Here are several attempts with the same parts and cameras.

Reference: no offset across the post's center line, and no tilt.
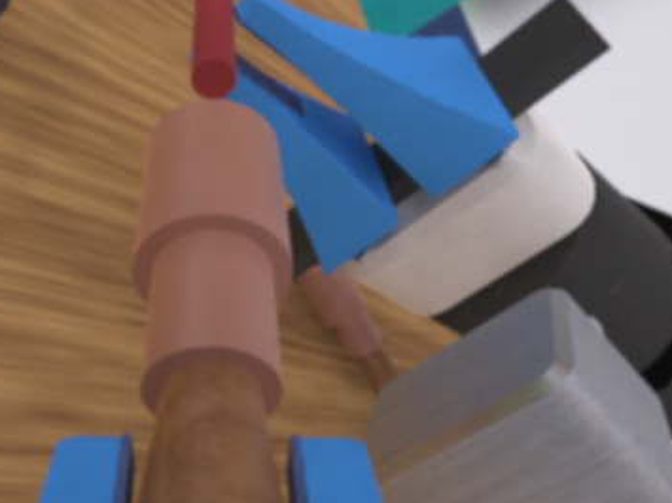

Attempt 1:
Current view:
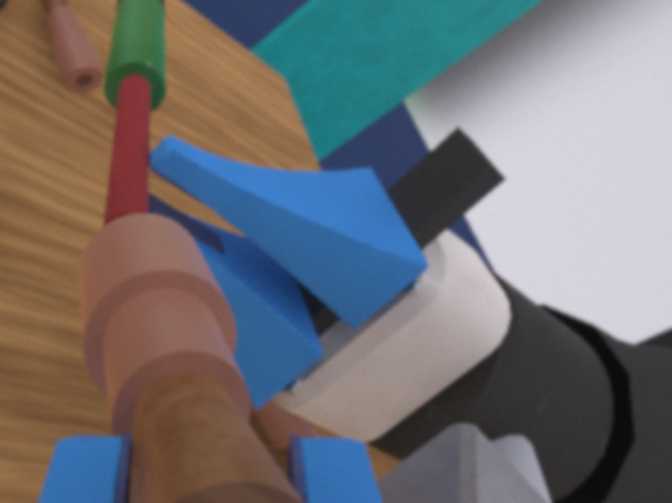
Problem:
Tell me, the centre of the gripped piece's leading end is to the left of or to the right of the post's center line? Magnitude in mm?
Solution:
2.7 mm right

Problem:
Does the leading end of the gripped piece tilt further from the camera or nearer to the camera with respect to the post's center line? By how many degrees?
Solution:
16 degrees further

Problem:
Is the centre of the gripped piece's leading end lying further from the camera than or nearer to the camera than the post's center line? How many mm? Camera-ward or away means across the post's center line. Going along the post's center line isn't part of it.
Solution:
2.2 mm nearer

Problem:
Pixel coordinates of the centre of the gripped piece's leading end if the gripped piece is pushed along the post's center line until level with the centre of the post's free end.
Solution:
(142, 220)

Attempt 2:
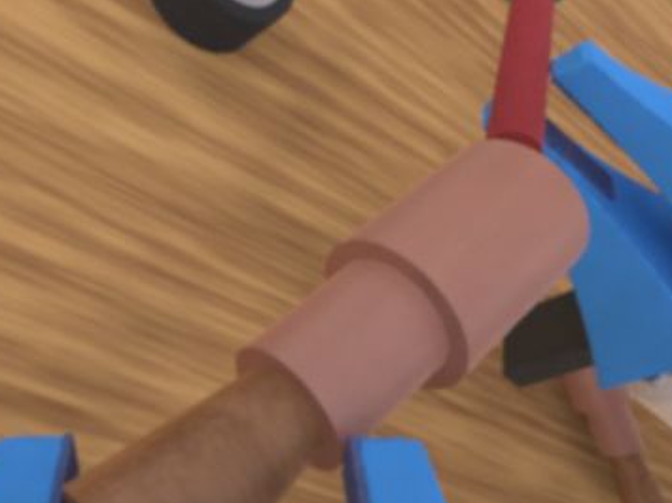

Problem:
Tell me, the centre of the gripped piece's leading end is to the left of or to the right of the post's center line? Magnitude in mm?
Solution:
0.9 mm right

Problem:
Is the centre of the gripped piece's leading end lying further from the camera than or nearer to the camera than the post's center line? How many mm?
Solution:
1.4 mm nearer

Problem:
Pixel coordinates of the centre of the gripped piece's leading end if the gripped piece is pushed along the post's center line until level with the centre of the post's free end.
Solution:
(521, 146)

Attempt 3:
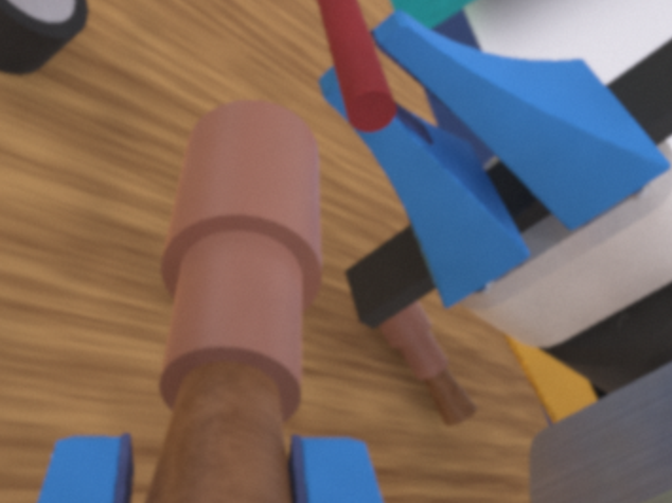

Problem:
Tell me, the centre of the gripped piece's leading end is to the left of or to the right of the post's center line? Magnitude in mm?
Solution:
17.3 mm left

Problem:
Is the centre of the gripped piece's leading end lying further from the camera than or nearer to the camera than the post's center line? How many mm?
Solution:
4.4 mm nearer

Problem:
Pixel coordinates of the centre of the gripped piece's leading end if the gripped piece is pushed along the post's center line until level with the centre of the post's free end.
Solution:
(249, 110)

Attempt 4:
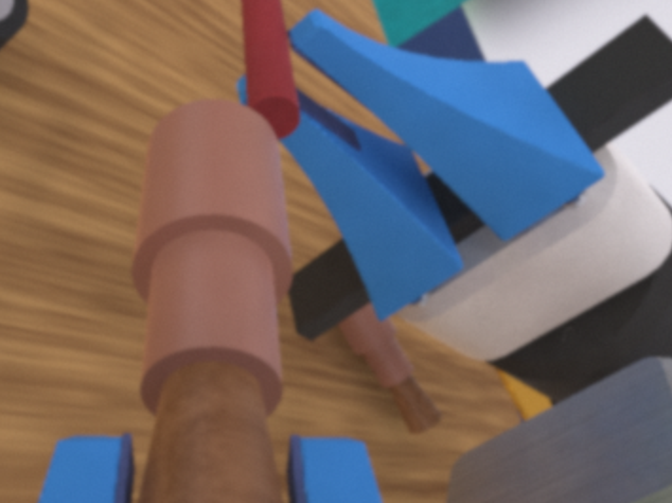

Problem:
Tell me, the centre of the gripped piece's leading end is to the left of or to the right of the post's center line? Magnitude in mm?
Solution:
8.5 mm left

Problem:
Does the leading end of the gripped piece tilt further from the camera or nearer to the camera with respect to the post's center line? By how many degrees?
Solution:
0 degrees

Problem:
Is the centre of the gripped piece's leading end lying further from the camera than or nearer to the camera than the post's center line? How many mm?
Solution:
1.9 mm further

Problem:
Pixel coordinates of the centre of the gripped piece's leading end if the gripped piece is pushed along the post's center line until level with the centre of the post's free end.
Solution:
(213, 133)
